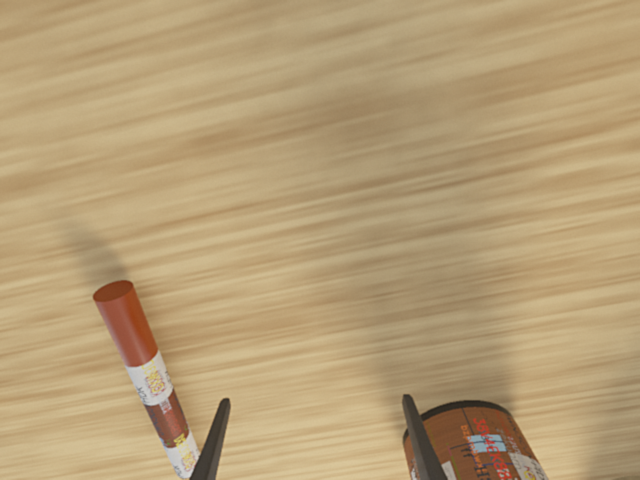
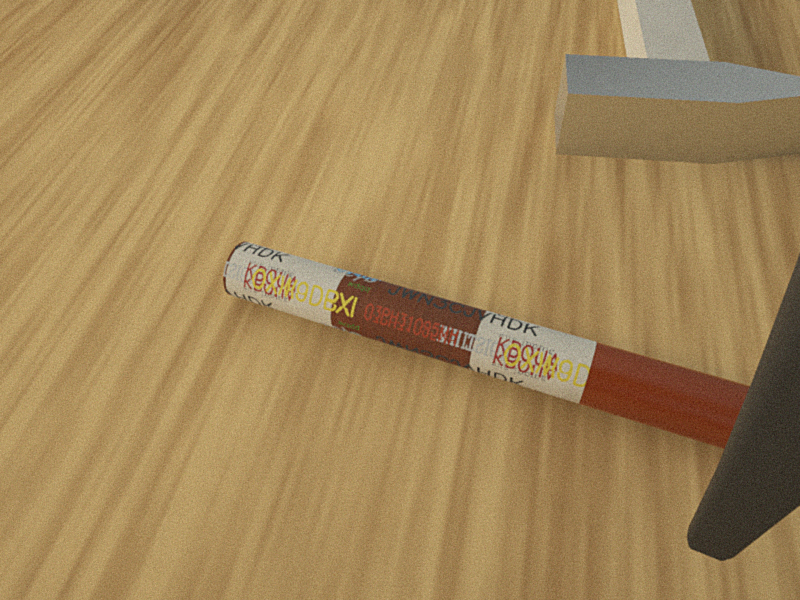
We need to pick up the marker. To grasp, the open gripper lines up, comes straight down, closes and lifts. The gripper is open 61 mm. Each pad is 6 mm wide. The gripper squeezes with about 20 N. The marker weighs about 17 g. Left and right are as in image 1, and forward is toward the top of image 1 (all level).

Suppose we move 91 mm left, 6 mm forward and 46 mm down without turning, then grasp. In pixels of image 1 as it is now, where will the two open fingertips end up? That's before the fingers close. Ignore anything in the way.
(52, 307) and (185, 305)

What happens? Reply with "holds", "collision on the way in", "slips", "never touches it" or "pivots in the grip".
holds

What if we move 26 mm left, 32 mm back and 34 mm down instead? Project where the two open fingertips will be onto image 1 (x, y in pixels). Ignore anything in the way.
(200, 383) and (324, 380)

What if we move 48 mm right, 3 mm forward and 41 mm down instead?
(353, 315) and (484, 313)

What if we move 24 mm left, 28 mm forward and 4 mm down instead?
(146, 337) and (336, 334)
